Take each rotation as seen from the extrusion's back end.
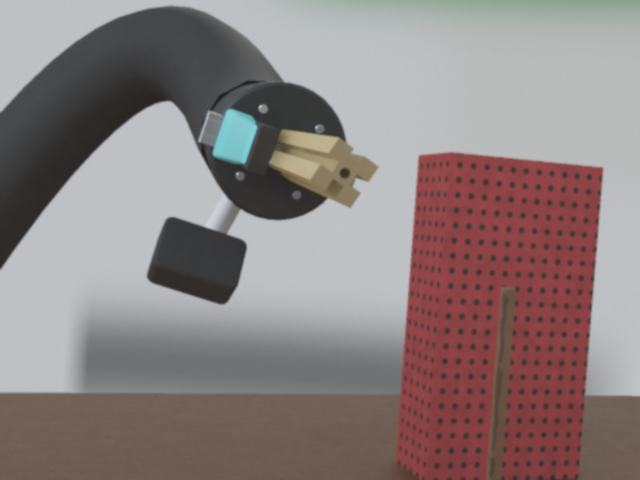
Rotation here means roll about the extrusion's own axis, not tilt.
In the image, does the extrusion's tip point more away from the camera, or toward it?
toward
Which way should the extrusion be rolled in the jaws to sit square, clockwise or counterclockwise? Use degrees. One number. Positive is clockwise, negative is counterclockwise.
16
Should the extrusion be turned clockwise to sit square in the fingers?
yes
